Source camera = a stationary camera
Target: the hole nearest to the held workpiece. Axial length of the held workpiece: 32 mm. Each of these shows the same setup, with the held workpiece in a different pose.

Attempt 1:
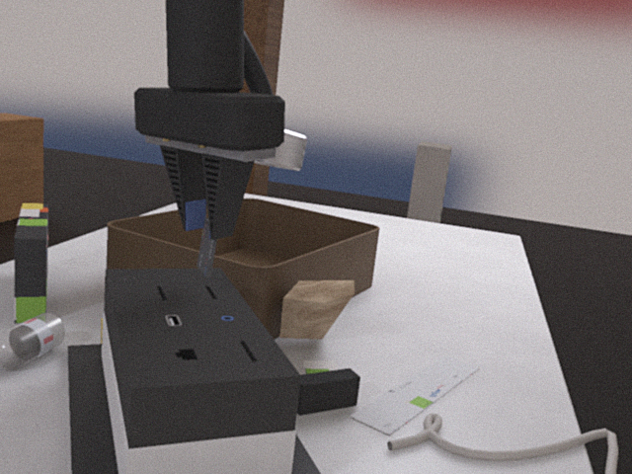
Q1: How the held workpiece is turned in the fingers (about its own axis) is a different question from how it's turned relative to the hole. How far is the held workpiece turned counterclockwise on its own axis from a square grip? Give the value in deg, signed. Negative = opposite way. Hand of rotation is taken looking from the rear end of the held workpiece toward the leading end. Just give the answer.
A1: -21

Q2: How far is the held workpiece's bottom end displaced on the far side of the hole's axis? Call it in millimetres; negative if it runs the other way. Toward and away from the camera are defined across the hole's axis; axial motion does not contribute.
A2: 4.2

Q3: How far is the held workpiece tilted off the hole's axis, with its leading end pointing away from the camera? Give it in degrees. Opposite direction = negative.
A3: -1
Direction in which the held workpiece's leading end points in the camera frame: [-0.20, 0.96, 0.21]
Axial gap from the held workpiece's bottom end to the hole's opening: 11.4 mm

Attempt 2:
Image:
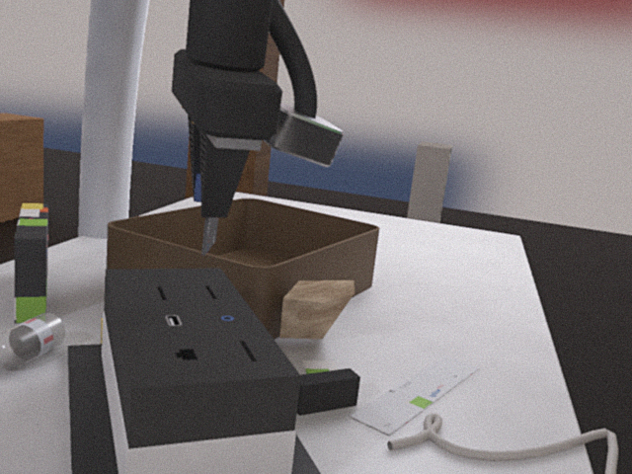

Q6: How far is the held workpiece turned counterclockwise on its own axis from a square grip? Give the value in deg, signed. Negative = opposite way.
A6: -27

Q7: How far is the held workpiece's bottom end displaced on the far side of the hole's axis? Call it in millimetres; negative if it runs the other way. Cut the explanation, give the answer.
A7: 1.4

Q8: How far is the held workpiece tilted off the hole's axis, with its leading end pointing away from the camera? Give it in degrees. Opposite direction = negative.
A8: 9
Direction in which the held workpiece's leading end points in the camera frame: [-0.16, 0.91, 0.37]
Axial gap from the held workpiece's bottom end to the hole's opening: 28.2 mm

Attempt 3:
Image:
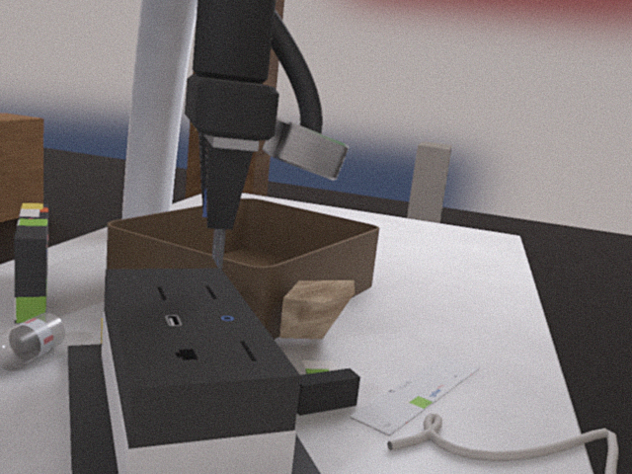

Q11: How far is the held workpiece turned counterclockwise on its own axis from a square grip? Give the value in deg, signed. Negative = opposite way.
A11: 4

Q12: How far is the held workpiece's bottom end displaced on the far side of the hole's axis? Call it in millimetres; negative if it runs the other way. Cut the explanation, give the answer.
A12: 0.7

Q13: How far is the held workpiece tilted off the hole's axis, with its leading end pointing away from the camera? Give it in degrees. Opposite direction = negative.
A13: 2
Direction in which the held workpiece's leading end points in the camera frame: [-0.12, 0.96, 0.27]
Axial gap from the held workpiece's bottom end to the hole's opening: 19.2 mm

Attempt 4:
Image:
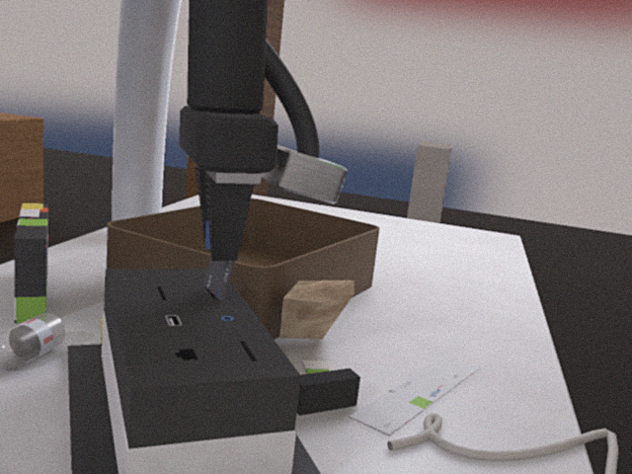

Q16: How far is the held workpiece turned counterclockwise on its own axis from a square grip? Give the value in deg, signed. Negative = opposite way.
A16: 20

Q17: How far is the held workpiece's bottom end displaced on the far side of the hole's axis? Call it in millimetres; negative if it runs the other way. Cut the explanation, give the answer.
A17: -5.6

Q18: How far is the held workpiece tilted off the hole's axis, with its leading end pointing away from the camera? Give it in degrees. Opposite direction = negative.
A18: 2
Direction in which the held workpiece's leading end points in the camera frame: [-0.28, 0.93, 0.24]
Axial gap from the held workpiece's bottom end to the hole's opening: 1.5 mm

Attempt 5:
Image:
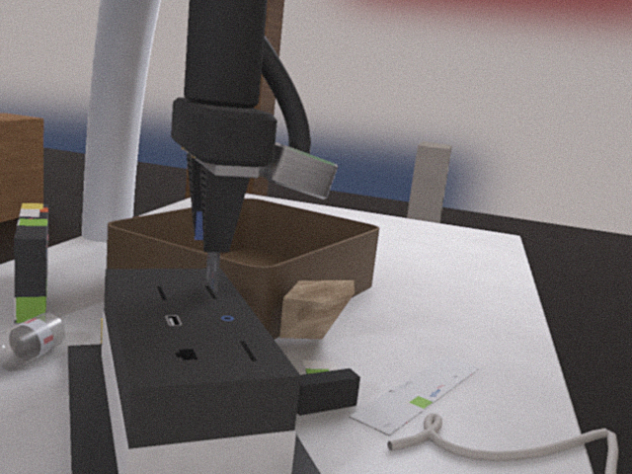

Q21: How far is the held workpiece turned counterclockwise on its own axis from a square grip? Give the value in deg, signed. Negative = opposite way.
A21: 0

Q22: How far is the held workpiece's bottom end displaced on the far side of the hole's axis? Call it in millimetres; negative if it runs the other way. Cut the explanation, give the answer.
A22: 0.0

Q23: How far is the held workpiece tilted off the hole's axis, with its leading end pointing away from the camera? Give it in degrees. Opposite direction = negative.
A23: 0
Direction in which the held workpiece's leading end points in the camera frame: [-0.11, 0.96, 0.24]
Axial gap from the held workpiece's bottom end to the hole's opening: 4.7 mm

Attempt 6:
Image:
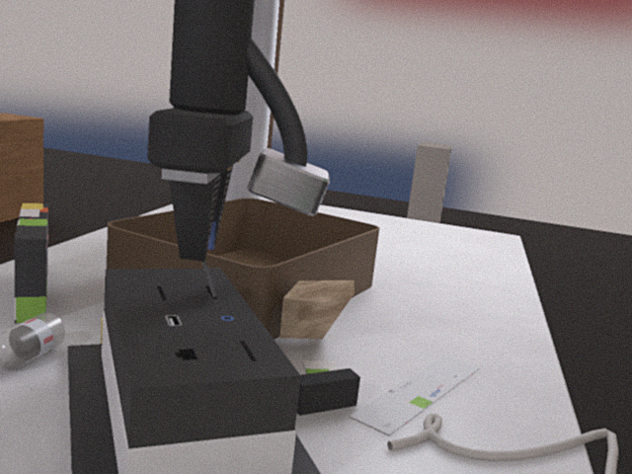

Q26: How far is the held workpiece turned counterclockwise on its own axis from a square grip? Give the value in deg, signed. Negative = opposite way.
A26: 16

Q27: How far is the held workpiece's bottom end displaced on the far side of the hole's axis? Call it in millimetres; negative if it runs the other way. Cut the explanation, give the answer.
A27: -7.5
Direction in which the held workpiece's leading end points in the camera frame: [0.24, 0.94, 0.25]
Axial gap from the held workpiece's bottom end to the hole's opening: 3.0 mm

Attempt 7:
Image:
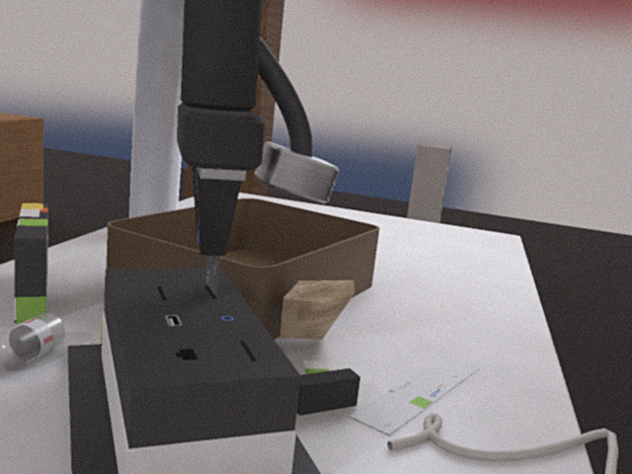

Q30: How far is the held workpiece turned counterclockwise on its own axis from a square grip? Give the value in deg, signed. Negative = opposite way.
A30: 8

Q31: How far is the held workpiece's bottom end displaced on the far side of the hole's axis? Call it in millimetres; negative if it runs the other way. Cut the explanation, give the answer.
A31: 0.0

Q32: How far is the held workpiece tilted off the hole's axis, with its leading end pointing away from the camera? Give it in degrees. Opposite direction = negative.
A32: -1
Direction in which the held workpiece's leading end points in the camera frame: [-0.10, 0.97, 0.23]
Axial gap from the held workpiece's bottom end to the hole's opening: 2.6 mm
